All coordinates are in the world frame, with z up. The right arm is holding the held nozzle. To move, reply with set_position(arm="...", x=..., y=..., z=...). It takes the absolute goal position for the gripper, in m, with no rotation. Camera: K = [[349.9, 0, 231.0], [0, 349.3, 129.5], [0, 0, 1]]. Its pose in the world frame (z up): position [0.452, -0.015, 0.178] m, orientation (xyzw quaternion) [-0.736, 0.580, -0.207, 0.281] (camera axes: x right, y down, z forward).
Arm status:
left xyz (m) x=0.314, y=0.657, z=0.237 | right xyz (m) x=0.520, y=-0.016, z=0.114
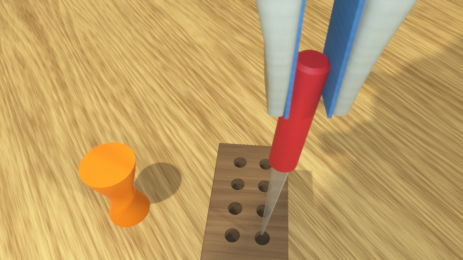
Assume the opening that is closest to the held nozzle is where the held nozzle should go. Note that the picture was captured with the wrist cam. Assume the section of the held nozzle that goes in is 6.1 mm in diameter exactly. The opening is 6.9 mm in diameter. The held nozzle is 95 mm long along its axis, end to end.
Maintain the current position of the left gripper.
set_position(arm="left", x=0.314, y=0.657, z=0.237)

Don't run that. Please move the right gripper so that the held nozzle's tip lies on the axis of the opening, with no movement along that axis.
set_position(arm="right", x=0.520, y=-0.016, z=0.114)
